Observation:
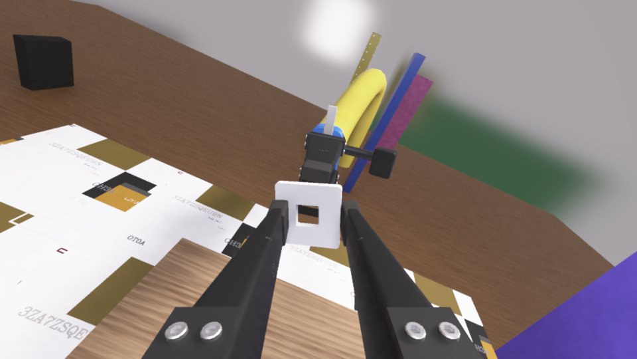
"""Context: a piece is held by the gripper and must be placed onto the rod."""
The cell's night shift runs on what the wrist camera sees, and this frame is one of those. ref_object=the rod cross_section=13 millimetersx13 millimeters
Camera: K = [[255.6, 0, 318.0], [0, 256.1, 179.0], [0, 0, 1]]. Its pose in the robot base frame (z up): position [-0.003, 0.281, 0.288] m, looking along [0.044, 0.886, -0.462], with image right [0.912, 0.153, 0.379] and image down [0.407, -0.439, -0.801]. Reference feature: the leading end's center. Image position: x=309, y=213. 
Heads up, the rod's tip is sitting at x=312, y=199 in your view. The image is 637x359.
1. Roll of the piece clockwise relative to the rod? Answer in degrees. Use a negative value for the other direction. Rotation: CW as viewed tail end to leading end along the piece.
-10.1
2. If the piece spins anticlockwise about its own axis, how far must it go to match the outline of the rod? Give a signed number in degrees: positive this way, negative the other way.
-10.1
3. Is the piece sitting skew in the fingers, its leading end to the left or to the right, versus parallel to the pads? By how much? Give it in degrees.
Can't tell exactly from this view: somewhere between 15.0° left and 16.0° right. I'd look again from closer, or from another side.
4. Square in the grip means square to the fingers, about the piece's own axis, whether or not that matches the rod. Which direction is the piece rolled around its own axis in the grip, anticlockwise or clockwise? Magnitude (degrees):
Clockwise, 0.2°
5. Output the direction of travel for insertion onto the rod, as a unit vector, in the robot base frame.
[0.00, 0.98, -0.18]
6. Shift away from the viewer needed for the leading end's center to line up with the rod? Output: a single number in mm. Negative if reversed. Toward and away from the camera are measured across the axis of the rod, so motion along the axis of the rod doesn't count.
-8.5
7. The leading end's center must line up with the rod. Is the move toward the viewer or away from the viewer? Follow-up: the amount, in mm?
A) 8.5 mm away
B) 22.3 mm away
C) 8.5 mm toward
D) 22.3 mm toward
C
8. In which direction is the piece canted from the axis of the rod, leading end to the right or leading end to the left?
Right
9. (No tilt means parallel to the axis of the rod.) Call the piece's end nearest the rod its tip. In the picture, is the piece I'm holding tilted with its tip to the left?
No
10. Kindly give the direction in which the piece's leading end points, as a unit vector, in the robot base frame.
[0.10, 0.98, -0.16]
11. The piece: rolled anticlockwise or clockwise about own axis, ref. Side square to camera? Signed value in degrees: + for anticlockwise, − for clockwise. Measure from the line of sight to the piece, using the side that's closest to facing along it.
+26.2
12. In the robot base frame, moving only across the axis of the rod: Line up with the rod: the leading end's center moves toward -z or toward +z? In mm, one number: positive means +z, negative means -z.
+8.3
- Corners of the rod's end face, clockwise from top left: x=306, y=192, x=320, y=194, x=317, y=207, x=304, y=204
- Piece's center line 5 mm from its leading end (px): x=307, y=216
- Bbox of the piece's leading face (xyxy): [277, 180, 342, 245]
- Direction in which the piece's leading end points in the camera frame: [0.18, -0.26, 0.95]
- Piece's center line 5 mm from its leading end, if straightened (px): x=308, y=216
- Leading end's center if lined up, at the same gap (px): x=311, y=201
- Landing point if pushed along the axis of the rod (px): x=309, y=211
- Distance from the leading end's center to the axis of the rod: 8.5 mm
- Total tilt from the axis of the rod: 5.7°
